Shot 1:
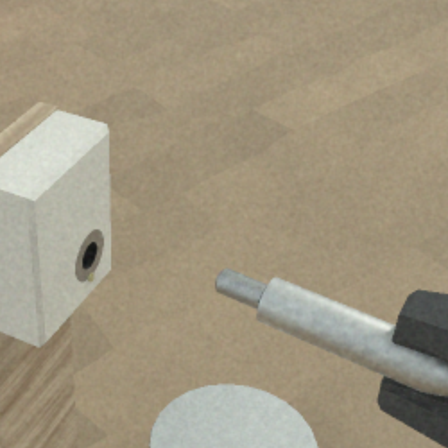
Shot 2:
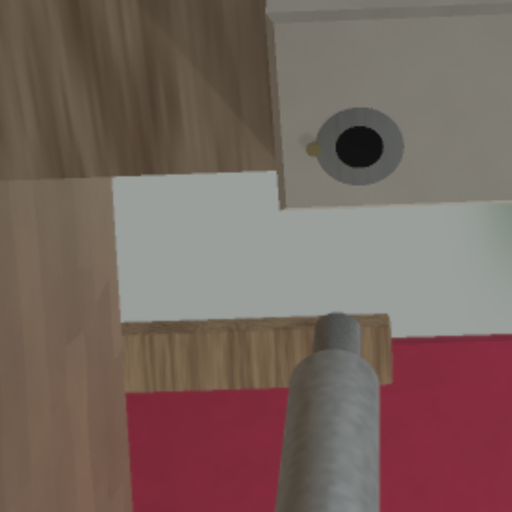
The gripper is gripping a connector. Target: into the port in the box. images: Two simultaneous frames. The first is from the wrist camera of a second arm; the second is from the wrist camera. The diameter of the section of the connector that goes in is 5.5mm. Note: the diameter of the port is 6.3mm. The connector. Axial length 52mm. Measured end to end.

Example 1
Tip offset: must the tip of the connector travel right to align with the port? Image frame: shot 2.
Yes

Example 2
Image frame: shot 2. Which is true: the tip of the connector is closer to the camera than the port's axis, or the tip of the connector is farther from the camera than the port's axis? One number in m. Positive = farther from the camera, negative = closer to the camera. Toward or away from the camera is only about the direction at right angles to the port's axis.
+0.0100

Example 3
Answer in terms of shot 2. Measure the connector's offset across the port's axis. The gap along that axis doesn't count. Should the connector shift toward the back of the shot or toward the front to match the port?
Toward the front

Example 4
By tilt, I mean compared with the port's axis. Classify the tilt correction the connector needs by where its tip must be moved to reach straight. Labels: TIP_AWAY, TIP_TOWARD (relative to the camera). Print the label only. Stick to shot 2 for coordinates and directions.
TIP_TOWARD

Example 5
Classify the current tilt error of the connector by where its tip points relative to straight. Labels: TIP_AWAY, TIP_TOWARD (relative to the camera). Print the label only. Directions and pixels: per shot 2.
TIP_AWAY

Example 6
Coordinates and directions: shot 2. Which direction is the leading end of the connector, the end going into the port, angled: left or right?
right
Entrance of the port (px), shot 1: [89, 255]
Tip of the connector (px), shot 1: [219, 278]
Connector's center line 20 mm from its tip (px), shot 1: [308, 316]
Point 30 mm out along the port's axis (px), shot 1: [221, 302]
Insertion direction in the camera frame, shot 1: [-0.86, -0.30, 0.42]
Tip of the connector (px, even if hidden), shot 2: [337, 328]
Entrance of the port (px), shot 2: [359, 147]
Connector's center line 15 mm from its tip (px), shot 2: [333, 410]
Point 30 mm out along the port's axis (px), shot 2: [365, 280]
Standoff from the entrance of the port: 0.0252 m
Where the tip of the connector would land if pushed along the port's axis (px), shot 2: [336, 213]
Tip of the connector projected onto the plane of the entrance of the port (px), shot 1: [113, 242]
